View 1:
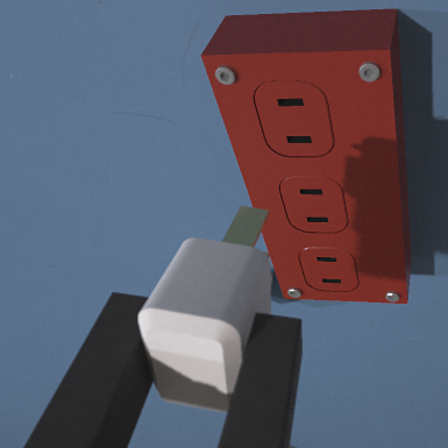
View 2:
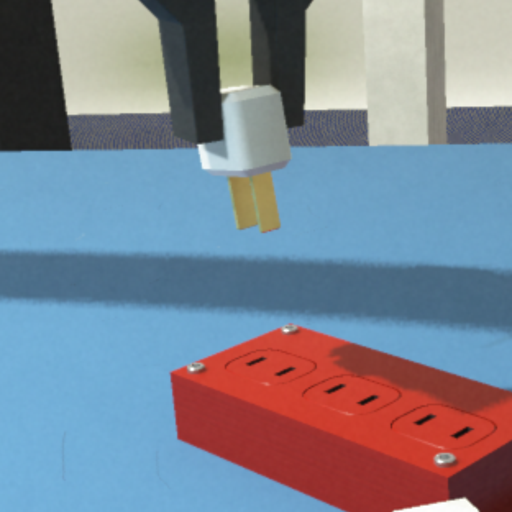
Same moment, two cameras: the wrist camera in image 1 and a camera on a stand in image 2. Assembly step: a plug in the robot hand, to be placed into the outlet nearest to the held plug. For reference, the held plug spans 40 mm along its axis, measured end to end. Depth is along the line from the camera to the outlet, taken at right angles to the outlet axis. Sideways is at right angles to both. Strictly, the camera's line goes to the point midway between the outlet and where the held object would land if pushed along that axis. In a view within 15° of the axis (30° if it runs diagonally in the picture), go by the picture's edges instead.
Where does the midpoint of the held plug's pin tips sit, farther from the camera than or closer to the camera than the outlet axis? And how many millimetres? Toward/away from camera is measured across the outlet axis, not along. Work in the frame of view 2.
0 mm
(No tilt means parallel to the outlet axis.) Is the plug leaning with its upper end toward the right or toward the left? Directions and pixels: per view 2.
Its upper end is leaning toward the left.
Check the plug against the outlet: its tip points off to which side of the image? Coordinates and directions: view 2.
Right
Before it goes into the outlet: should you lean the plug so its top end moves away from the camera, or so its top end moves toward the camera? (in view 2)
toward
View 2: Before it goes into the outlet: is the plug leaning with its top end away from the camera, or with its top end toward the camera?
away
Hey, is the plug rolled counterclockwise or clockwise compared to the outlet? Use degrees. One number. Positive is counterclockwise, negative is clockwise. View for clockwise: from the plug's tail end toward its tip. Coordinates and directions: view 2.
-10
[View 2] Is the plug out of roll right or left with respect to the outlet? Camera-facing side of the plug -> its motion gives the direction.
Left
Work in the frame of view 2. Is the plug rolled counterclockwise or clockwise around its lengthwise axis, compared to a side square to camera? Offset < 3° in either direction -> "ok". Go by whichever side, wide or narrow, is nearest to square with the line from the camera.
Counterclockwise
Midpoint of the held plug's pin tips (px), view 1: x=256, y=231
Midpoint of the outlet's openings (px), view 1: x=295, y=121
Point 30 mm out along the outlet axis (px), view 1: x=269, y=194
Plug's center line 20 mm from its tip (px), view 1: x=227, y=293
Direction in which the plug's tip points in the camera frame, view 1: [0.14, -0.62, 0.77]
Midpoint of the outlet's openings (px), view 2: x=270, y=366
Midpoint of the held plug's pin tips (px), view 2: x=258, y=229
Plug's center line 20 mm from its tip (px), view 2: x=245, y=159
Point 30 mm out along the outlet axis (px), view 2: x=262, y=270
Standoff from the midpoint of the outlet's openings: 42 mm
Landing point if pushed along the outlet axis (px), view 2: x=270, y=366
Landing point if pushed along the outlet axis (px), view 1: x=294, y=120
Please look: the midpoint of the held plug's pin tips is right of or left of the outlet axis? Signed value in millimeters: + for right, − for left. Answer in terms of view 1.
0
